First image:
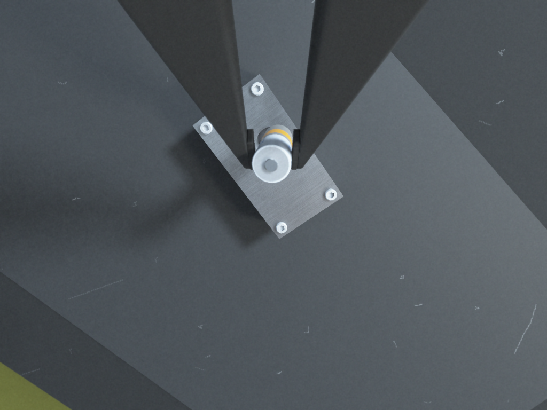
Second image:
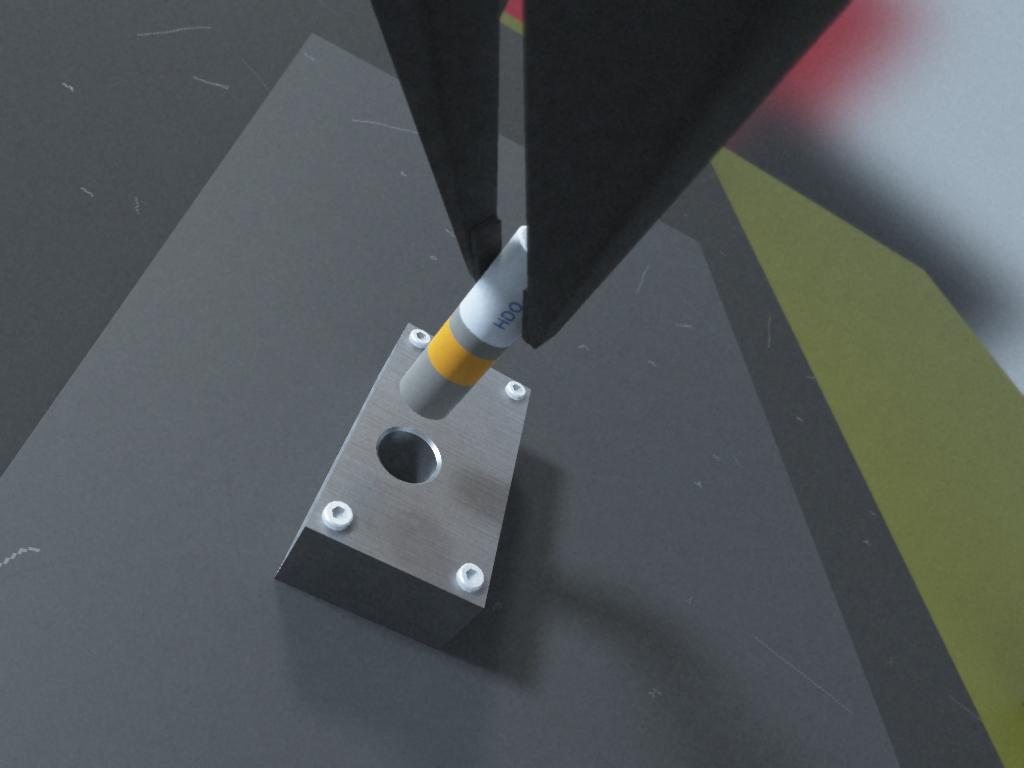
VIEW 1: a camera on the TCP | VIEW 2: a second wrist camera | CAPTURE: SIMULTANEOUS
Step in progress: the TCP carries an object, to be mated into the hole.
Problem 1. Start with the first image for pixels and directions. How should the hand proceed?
Tilt the object's tail end 3° to the right and 5° toward the top of the picture, pivoting on its leading end. Shift the object 4 mm to the left and 4 mm toward the bottom of the picture. Then guide it straight in.
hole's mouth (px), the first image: (271, 142)
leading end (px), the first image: (278, 139)
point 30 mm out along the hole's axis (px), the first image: (270, 149)
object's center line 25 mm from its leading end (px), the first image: (275, 149)
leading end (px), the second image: (425, 396)
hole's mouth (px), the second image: (409, 454)
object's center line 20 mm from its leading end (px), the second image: (468, 344)
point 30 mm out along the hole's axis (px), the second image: (458, 384)
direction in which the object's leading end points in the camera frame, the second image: [-0.57, 0.60, 0.56]
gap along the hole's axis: 22 mm
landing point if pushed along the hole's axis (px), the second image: (390, 448)
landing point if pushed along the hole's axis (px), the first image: (277, 135)

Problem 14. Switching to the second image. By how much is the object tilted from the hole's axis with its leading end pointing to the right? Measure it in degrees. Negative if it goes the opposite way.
-5

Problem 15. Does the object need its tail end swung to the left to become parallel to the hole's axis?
yes
